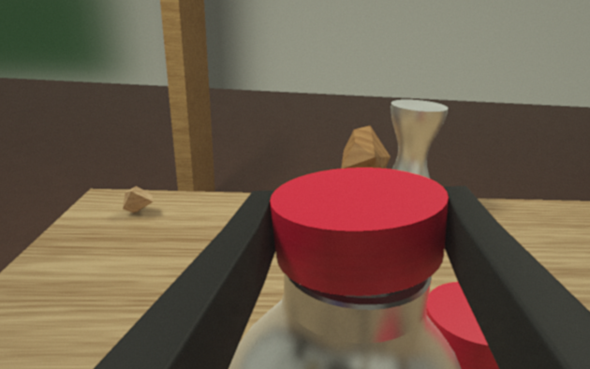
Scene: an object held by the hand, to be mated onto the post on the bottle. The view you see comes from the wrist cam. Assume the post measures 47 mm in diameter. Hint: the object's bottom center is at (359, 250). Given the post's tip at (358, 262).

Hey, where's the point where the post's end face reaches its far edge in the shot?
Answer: (361, 231)
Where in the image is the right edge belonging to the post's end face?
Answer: (428, 270)
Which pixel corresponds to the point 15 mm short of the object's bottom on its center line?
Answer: (358, 205)
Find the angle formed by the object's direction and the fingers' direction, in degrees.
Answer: 90°
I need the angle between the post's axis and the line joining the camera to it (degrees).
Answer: 60°
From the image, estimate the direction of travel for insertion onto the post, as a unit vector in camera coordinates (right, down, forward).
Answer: [-0.06, 0.90, 0.44]
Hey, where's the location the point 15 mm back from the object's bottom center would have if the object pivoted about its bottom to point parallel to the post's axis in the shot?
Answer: (363, 206)
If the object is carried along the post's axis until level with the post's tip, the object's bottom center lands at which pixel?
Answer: (357, 264)
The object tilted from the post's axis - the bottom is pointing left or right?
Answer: right
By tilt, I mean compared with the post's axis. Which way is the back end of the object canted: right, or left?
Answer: It's canted left.
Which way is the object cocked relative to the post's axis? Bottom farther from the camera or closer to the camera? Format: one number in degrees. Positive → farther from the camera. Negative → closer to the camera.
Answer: -1
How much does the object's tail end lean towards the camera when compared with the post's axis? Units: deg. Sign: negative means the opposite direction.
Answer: -1
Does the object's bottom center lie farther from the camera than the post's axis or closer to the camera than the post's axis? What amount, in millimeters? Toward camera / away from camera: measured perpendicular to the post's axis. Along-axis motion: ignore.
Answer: closer, 1 mm
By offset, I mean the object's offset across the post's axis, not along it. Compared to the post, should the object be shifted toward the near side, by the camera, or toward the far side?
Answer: Toward the far side, 1 mm.
